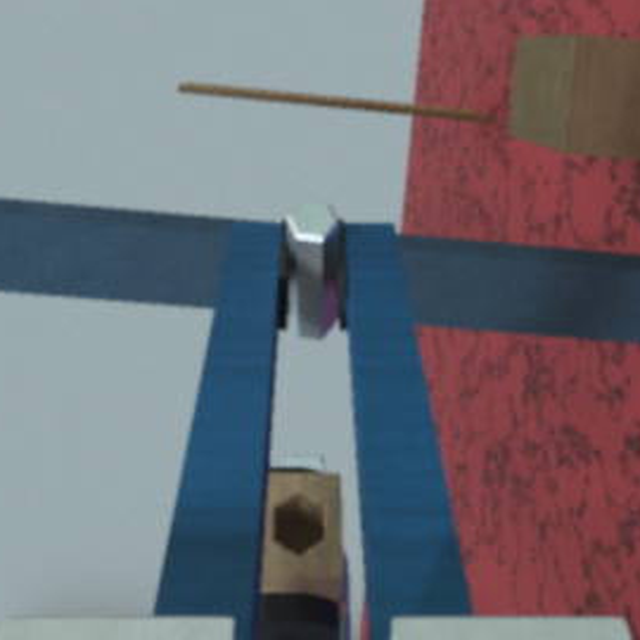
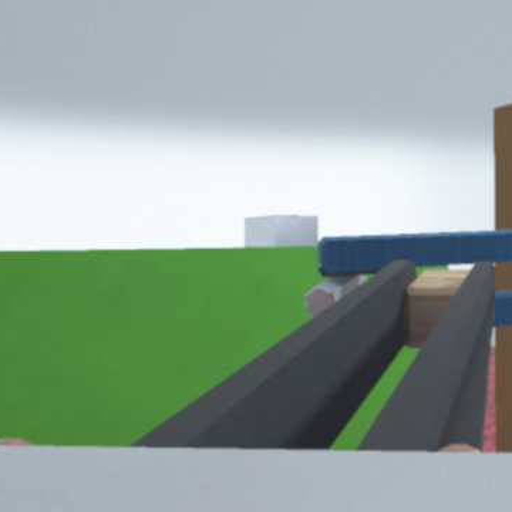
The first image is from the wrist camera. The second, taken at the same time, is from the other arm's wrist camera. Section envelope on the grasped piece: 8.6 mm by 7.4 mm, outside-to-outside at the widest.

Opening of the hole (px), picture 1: (299, 522)
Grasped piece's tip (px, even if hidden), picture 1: (313, 321)
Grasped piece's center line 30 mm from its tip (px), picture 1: (313, 224)
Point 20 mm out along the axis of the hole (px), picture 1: (295, 471)
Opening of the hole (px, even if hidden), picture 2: (452, 296)
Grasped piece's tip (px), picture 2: (319, 302)
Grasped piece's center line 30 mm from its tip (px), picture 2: (353, 281)
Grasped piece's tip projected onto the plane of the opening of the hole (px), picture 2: (318, 302)
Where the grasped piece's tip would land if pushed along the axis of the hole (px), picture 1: (313, 323)
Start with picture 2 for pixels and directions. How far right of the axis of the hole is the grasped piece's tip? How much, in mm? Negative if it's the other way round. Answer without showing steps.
-34
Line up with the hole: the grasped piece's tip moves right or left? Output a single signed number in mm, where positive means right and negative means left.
34
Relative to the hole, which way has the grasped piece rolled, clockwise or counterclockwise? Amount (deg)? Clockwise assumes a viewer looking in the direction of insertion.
Counterclockwise, 20.9°
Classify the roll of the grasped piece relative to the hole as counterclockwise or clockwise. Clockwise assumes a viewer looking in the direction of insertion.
Counterclockwise
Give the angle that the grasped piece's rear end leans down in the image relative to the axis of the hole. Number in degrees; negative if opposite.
0.9
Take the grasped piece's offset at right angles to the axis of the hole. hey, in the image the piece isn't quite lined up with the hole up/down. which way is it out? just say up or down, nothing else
down
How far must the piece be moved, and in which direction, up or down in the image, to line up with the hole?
2 mm up
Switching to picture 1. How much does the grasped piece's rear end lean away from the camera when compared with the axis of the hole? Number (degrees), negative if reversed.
-0.1
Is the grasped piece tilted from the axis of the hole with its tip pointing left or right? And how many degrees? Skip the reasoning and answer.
Left, 0.9°
